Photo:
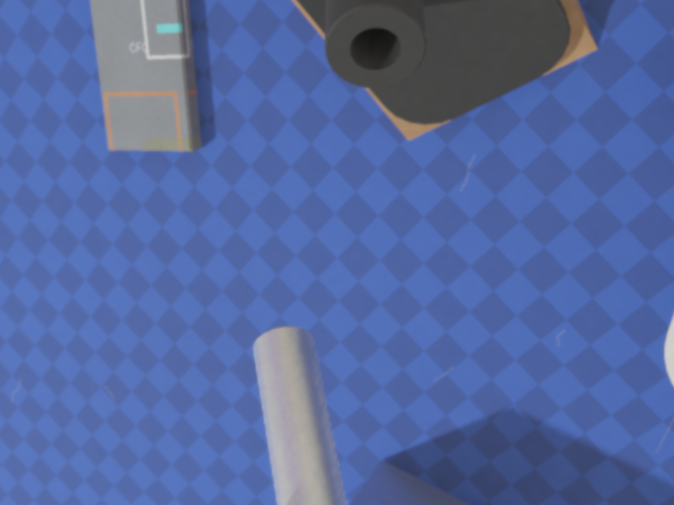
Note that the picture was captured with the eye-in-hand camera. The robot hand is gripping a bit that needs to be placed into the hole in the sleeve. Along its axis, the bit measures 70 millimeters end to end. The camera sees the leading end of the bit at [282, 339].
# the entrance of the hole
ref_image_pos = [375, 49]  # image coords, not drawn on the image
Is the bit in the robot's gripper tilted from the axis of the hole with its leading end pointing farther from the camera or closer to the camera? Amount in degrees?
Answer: 1° closer
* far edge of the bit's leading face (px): [283, 352]
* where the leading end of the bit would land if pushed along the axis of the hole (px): [297, 44]

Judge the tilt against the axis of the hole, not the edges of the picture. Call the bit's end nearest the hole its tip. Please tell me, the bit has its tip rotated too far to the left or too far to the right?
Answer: Too far to the left.
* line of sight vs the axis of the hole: 38°
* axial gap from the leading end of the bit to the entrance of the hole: 64.9 mm
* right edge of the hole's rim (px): [401, 49]
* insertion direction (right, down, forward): [0.02, -0.82, 0.57]

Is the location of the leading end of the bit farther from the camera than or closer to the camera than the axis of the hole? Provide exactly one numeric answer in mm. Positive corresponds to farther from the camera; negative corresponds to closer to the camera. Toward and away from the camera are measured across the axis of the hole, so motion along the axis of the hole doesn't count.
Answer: -1.0

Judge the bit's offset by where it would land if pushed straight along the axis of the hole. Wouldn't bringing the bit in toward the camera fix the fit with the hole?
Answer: No
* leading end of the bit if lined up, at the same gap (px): [383, 344]
